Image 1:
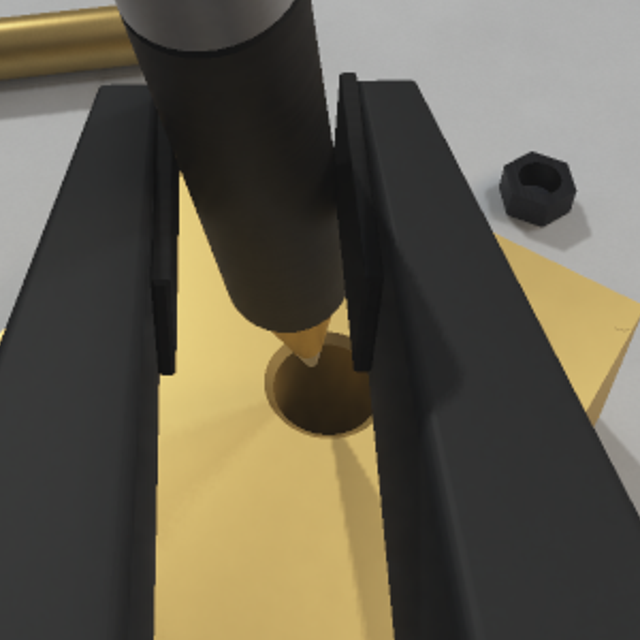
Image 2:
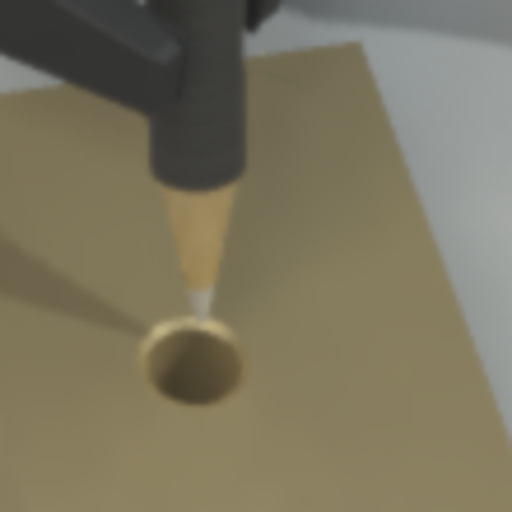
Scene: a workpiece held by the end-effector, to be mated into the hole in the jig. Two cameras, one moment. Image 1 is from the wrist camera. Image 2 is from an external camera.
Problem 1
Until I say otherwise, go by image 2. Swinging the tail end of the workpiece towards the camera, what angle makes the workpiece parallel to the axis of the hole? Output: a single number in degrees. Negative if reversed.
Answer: 15
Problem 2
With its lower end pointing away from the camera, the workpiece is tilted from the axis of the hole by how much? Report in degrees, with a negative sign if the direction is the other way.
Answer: -15
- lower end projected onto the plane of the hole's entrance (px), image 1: [309, 391]
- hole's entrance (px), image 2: [194, 361]
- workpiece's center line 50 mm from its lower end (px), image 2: [195, 64]
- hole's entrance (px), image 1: [326, 383]
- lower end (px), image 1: [311, 361]
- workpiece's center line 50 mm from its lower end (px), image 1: [268, 201]
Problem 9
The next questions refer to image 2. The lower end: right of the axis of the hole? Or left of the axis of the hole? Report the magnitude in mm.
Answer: 0 mm
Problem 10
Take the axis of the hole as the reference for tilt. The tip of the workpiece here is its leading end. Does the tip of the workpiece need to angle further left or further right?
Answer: Further left
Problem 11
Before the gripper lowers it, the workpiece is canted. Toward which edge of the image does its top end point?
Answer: Left
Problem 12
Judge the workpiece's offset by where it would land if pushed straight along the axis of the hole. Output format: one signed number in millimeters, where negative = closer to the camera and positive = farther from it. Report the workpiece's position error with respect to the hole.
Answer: 3
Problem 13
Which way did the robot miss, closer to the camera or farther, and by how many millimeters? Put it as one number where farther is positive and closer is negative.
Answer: +3 mm
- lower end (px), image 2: [201, 321]
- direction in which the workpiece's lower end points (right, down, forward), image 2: [0.14, 0.81, 0.57]
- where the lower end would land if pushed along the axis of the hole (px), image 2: [198, 348]
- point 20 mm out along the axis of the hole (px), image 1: [334, 301]
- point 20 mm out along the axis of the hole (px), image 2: [202, 288]
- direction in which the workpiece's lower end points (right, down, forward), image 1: [0.15, 0.49, 0.86]
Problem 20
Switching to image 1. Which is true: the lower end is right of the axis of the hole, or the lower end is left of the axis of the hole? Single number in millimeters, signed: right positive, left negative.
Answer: -2
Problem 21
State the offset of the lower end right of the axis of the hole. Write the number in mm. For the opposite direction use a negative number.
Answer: -2
